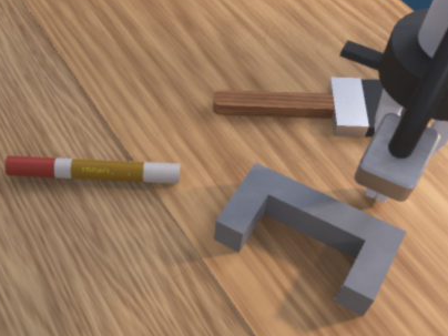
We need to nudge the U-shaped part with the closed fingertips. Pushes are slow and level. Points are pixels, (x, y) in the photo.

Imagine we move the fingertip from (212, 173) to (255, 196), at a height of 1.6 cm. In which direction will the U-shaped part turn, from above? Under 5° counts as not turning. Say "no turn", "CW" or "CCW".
no turn
